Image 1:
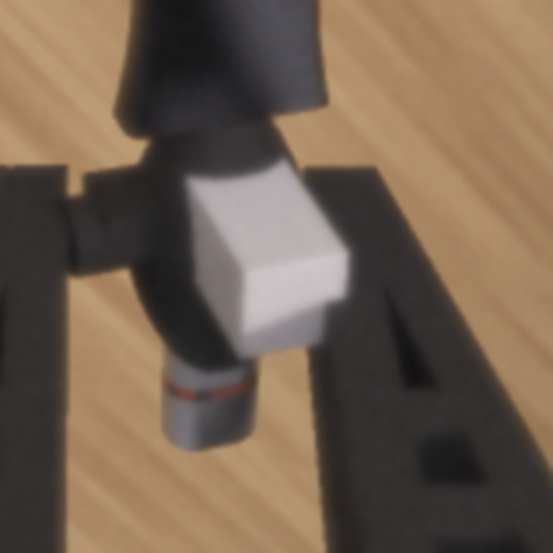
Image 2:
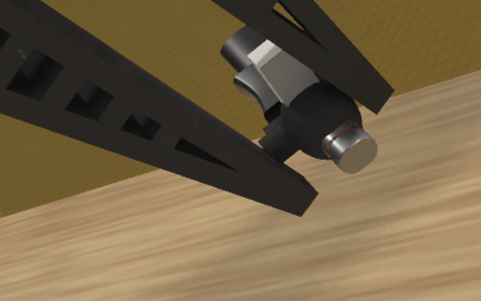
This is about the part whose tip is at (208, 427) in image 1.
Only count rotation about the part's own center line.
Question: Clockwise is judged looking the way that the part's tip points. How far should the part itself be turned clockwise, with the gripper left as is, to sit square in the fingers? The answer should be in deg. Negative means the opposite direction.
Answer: 18
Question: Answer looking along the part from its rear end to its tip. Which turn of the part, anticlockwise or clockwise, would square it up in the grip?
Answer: clockwise
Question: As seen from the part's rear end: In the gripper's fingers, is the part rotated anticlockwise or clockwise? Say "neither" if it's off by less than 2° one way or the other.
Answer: anticlockwise
